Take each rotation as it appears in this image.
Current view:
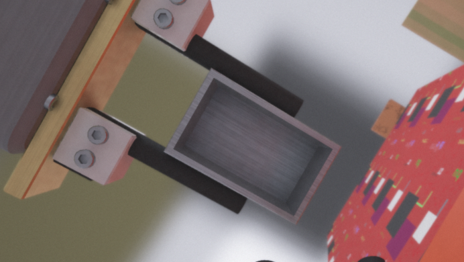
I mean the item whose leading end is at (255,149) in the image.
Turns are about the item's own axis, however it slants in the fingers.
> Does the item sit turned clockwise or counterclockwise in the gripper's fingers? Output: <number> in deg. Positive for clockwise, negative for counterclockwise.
0
